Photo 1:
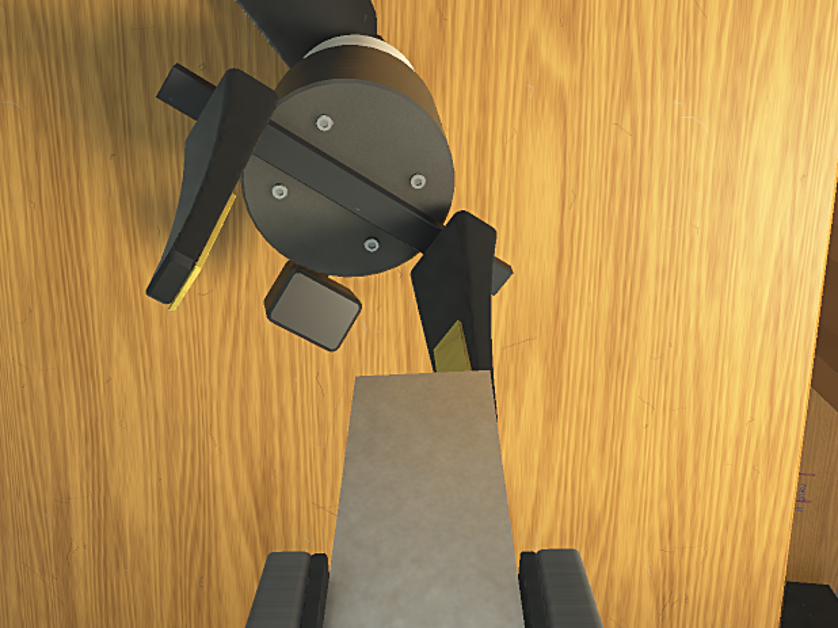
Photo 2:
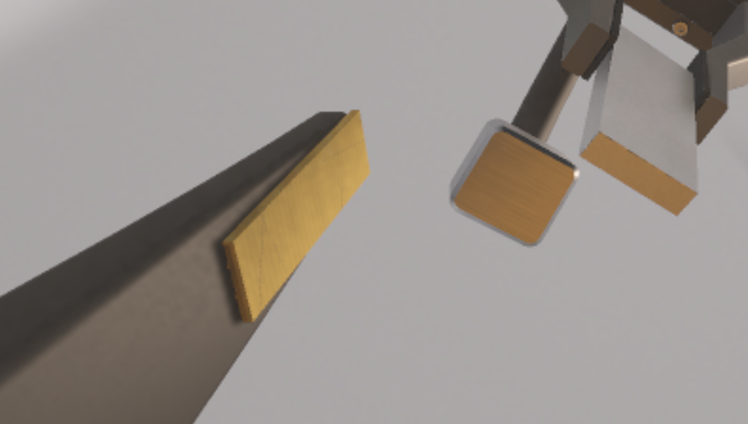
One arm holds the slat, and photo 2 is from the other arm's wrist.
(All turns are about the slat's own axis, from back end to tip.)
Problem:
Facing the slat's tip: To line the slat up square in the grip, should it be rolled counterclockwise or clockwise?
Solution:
counterclockwise
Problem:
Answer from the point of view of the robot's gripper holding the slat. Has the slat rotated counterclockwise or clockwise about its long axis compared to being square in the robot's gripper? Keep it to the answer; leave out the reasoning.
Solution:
counterclockwise
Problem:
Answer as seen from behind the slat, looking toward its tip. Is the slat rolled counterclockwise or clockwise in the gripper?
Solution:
counterclockwise
